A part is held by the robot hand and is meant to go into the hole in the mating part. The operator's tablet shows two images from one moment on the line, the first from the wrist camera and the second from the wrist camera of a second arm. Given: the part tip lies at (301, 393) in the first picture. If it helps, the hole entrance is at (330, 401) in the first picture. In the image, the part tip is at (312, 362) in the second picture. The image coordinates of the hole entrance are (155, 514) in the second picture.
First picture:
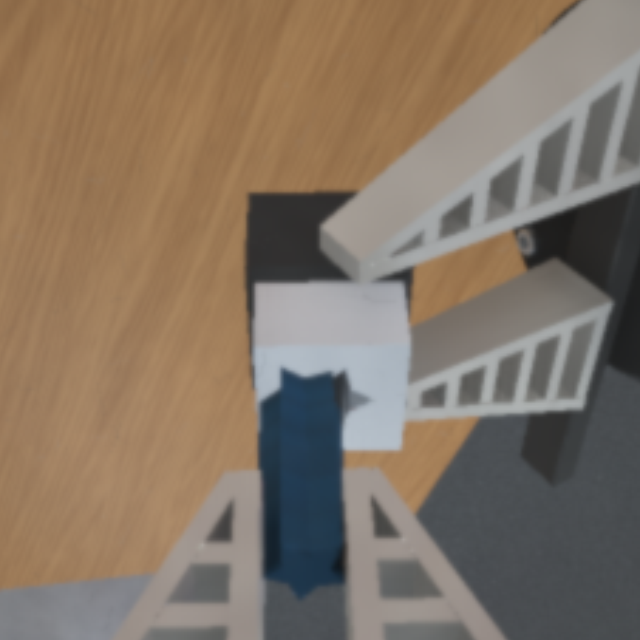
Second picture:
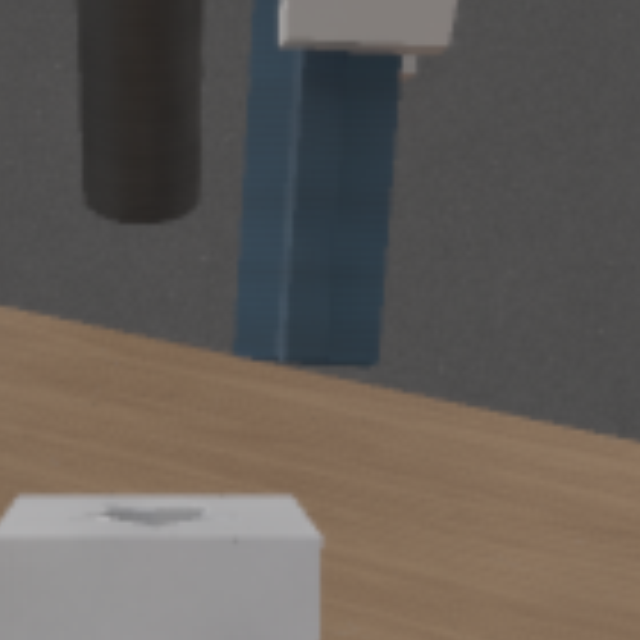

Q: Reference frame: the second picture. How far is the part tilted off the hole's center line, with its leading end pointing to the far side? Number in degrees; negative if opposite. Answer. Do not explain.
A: 1
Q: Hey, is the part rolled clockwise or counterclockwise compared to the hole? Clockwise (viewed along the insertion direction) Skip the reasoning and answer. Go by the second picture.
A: clockwise
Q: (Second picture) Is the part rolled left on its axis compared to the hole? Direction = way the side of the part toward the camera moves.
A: yes
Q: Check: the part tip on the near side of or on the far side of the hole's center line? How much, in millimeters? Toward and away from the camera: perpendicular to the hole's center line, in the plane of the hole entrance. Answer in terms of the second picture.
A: far side, 4.4 mm
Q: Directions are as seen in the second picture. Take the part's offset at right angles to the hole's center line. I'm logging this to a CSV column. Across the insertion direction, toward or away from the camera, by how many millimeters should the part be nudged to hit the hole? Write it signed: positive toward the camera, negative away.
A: 4.4
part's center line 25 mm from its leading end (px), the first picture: (305, 554)
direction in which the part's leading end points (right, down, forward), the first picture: [-0.01, -0.73, 0.69]
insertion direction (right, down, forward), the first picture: [0.00, -0.76, 0.65]
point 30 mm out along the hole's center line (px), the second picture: (155, 16)
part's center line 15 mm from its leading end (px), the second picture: (329, 120)
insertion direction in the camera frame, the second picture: [0.00, 0.97, 0.23]
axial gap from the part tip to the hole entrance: 9.5 mm
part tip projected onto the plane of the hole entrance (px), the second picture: (309, 507)
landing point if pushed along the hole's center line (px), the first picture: (301, 342)
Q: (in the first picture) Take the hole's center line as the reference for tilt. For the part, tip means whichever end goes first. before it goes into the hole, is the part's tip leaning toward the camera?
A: no
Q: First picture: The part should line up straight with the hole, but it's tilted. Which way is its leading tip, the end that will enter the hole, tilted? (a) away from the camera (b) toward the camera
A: a
